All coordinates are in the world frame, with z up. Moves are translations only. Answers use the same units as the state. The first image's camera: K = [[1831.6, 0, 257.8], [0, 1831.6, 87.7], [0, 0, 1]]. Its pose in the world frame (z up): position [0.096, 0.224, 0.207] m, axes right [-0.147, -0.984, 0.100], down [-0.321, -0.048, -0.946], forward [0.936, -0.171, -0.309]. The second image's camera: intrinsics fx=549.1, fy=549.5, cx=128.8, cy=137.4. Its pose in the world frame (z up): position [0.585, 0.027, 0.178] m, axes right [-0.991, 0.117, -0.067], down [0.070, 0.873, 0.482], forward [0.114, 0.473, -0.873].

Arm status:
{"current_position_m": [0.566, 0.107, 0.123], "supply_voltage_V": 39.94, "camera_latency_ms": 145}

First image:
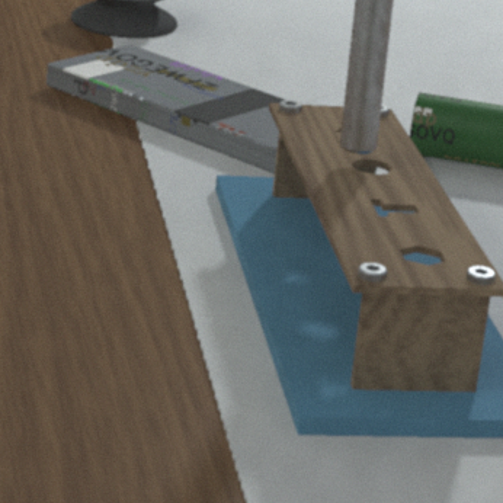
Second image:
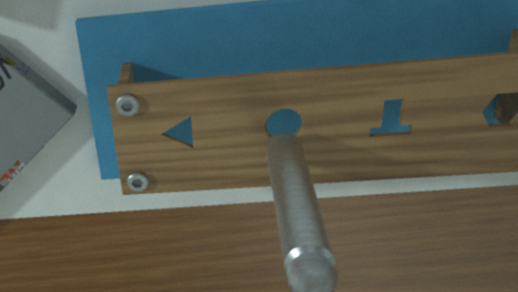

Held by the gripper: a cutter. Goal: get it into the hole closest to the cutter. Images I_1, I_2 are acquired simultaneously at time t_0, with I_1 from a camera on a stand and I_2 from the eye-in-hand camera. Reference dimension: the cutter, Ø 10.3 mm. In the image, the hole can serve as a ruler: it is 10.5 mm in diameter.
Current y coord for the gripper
0.107
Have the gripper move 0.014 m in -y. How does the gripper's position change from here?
[0.000, -0.014, 0.000]
